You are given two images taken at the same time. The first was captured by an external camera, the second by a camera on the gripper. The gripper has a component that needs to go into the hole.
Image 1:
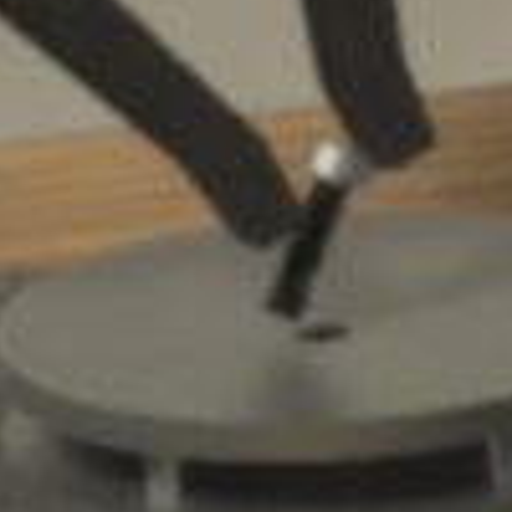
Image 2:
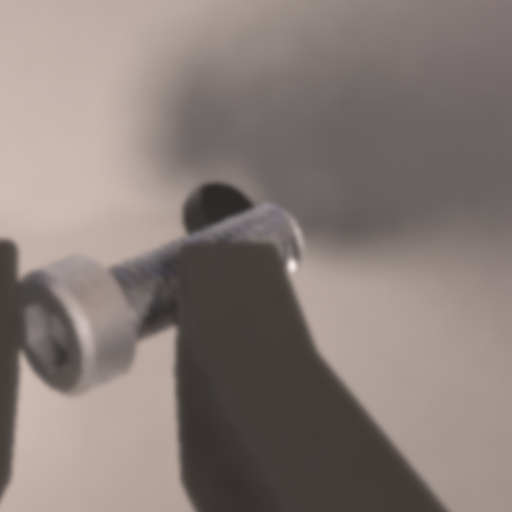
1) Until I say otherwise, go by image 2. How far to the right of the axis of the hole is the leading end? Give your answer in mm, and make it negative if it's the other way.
7.7

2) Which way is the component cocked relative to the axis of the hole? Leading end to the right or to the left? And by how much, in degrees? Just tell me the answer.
right, 28°

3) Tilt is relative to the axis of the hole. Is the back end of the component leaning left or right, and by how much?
Left, 28°
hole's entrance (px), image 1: [322, 333]
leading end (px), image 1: [278, 320]
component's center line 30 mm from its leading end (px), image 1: [345, 148]
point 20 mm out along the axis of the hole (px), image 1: [314, 217]
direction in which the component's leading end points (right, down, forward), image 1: [-0.36, 0.93, -0.02]
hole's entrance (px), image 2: [220, 220]
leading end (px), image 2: [278, 239]
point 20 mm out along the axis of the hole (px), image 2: [154, 295]
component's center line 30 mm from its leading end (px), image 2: [50, 335]
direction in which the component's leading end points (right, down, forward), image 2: [0.78, -0.25, 0.57]
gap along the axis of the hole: 4.0 mm
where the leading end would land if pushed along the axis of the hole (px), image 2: [289, 225]
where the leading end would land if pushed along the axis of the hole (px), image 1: [279, 343]
